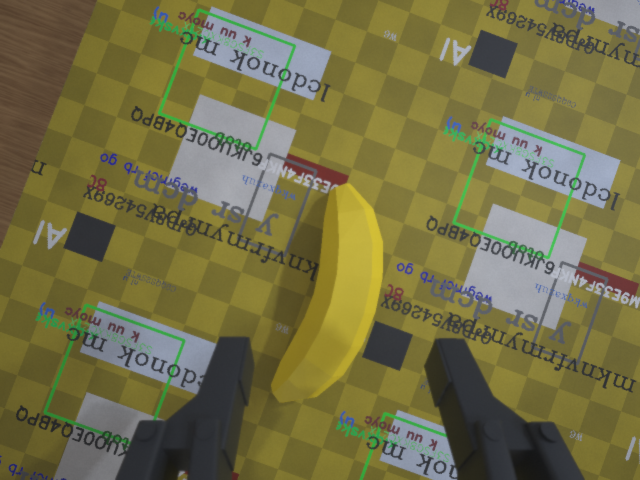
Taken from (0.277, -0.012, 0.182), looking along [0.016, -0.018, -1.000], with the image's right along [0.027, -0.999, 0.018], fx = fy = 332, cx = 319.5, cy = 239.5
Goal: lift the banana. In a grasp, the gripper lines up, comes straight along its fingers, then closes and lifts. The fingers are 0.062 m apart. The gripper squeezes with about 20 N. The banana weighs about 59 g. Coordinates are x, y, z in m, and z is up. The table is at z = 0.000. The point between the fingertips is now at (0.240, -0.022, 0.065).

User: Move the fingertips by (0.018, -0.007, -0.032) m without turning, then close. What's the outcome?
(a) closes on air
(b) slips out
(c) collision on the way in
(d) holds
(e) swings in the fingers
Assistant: b

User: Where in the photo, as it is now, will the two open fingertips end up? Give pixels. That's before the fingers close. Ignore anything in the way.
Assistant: (282, 288) and (421, 290)

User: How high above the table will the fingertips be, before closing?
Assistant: 0.034 m

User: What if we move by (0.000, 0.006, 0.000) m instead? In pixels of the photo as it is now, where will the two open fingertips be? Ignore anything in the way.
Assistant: (235, 351) and (412, 352)

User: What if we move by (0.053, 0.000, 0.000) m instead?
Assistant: (256, 198) and (432, 201)

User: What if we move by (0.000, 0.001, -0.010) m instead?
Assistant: (254, 342) and (417, 343)

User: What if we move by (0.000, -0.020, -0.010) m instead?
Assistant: (308, 343) and (470, 345)

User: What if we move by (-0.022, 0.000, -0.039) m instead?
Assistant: (266, 371) and (399, 372)

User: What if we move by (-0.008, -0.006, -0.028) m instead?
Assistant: (277, 350) and (420, 351)

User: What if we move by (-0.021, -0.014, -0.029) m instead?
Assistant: (295, 378) and (437, 378)
